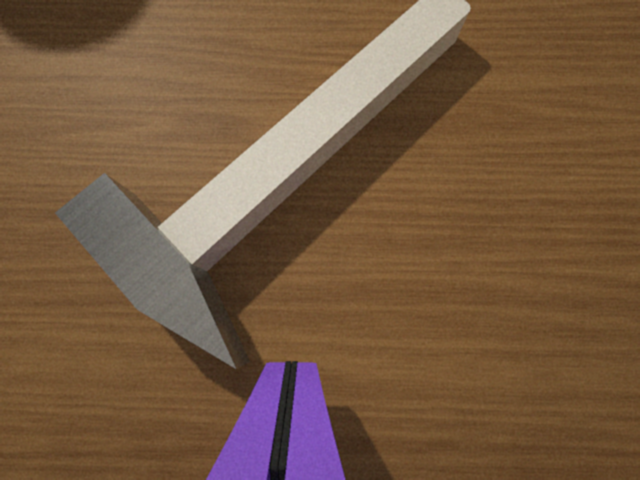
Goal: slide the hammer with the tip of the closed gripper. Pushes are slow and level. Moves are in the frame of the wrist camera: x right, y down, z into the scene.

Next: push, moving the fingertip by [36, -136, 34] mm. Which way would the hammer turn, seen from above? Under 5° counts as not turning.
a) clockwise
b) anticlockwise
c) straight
b
